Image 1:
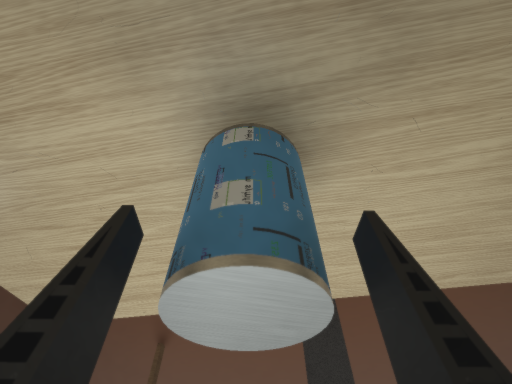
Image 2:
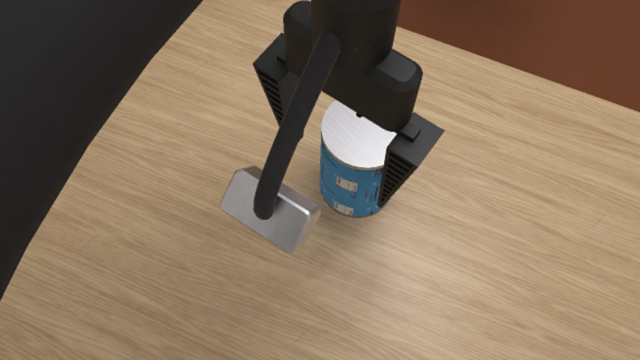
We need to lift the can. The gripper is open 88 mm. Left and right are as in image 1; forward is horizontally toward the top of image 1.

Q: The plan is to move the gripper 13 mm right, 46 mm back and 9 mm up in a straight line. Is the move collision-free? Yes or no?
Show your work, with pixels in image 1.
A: Path of the gripper's tip: (249, 223) to (276, 302)
Height above the table: 89 mm to 98 mm
After 25 mm, a finger hits the can at (158, 312).
Answer: No
